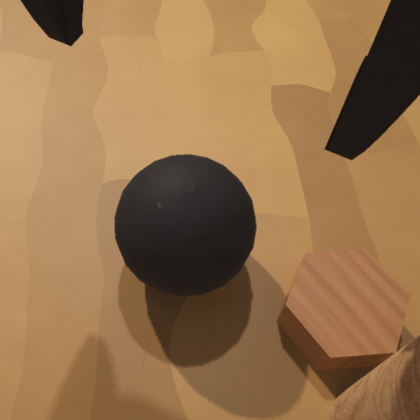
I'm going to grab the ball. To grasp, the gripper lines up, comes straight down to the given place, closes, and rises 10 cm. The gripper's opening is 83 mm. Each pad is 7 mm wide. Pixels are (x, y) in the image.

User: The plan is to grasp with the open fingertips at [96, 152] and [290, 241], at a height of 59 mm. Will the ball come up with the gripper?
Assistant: No.
